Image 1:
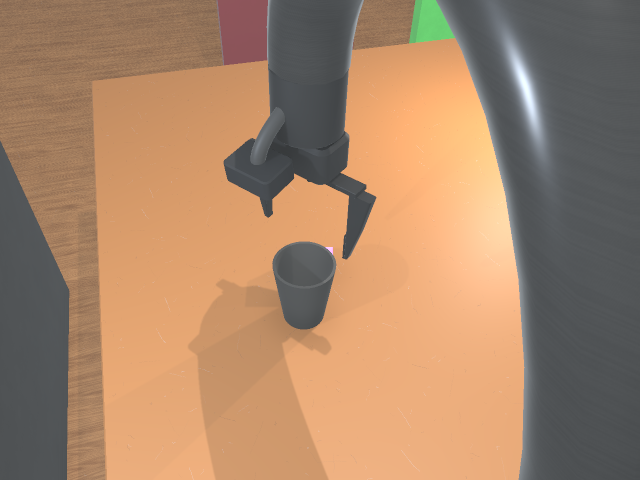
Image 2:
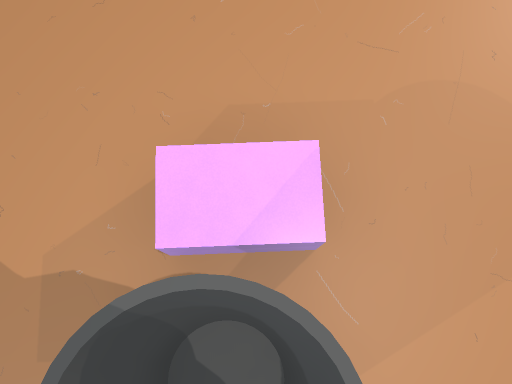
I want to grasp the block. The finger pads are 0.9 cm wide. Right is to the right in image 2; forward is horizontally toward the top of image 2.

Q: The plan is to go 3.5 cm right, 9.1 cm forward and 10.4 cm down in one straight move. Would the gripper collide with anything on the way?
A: No
